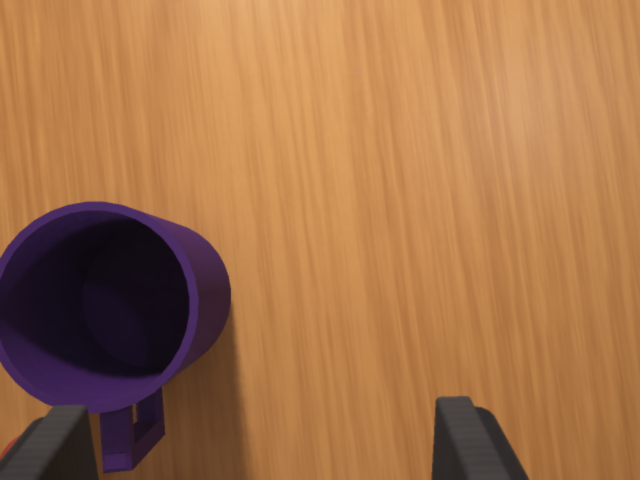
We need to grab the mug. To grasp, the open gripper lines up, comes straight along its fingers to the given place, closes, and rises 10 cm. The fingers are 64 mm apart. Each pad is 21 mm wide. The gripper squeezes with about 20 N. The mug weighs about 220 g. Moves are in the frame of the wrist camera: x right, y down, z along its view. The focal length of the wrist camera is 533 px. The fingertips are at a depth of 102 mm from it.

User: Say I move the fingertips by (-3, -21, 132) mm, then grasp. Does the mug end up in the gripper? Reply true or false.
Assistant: false

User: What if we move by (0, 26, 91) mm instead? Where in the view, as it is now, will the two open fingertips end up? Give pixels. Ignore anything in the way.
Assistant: (203, 425) and (380, 421)
